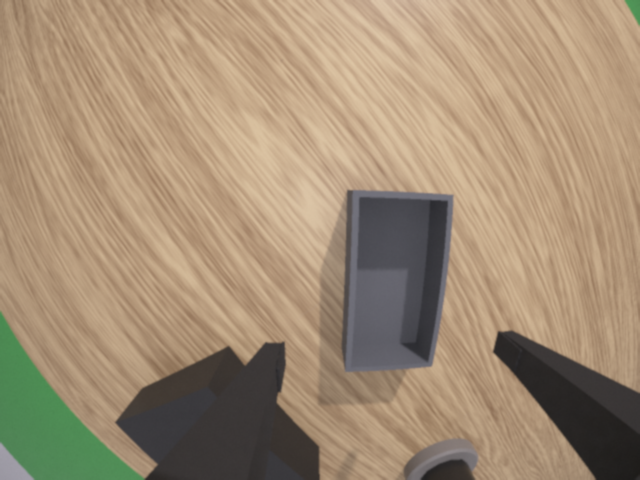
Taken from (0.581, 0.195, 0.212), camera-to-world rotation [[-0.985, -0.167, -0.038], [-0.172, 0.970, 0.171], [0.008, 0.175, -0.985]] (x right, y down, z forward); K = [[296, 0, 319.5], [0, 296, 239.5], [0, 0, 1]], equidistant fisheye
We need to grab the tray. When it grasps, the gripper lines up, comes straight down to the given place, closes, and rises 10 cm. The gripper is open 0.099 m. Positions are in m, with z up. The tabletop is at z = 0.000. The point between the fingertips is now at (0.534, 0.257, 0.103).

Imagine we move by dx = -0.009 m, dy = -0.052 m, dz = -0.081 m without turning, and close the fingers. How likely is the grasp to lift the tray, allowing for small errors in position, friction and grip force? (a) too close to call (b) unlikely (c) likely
c

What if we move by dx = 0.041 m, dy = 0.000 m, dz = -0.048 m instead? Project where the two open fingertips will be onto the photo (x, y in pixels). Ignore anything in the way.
(224, 295) and (394, 298)

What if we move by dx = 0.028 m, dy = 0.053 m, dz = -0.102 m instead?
(255, 334) and (378, 336)

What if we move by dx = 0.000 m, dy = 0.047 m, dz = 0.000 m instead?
(274, 426) and (461, 414)

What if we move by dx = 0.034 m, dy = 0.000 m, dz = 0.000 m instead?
(210, 337) and (436, 338)
